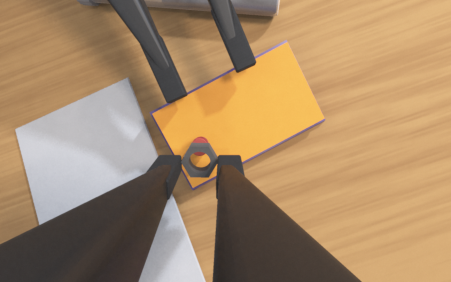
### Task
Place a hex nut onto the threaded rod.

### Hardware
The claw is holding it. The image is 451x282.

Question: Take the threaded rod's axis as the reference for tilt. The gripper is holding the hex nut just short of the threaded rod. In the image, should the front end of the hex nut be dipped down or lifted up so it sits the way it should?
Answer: down
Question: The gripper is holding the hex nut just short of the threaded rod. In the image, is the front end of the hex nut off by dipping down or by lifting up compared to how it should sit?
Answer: up
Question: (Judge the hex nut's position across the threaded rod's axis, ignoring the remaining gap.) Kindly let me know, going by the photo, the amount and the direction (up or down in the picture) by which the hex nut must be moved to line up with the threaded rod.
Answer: Up, 3.8 mm
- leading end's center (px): (200, 157)
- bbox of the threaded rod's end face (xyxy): [190, 138, 208, 156]
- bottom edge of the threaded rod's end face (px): (199, 156)
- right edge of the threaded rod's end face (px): (208, 147)
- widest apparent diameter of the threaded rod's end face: 18 px
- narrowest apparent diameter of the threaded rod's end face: 17 px
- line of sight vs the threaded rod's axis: 6 degrees
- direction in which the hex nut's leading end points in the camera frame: [0.00, -0.24, 0.97]
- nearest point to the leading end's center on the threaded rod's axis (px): (199, 148)
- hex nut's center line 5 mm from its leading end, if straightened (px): (200, 159)
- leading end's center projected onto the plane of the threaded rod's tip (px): (201, 156)
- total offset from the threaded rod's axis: 3.9 mm
